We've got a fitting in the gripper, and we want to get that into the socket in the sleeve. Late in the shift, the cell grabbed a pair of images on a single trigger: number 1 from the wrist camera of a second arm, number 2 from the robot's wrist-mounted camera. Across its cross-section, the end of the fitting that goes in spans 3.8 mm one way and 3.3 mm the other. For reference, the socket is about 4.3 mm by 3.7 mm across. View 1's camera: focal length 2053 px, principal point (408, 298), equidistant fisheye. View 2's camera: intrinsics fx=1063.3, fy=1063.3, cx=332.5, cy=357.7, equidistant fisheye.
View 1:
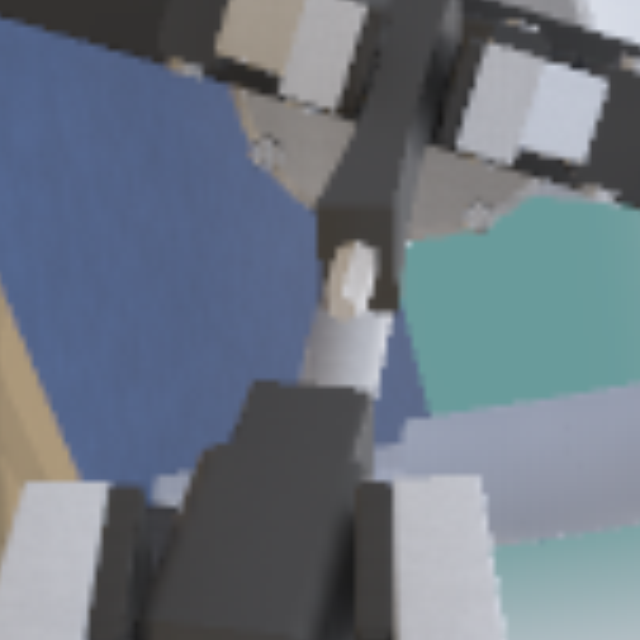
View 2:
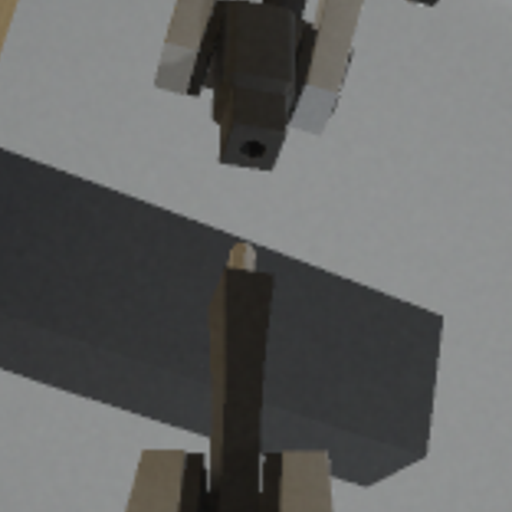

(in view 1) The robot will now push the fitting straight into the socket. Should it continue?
Not yet. Shift the fitting 1 mm right and 4 mm to the near side. Then guide it straight in.
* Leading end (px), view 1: (342, 309)
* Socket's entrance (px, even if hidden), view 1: (314, 435)
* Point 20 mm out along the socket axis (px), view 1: (362, 288)
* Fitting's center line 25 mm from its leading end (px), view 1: (387, 156)
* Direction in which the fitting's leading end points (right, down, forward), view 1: [-0.14, 0.56, -0.82]
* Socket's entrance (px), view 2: (252, 149)
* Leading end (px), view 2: (242, 246)
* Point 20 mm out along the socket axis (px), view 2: (251, 252)
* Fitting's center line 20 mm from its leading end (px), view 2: (237, 372)
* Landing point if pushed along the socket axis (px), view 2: (244, 134)
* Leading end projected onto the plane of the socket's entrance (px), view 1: (290, 467)
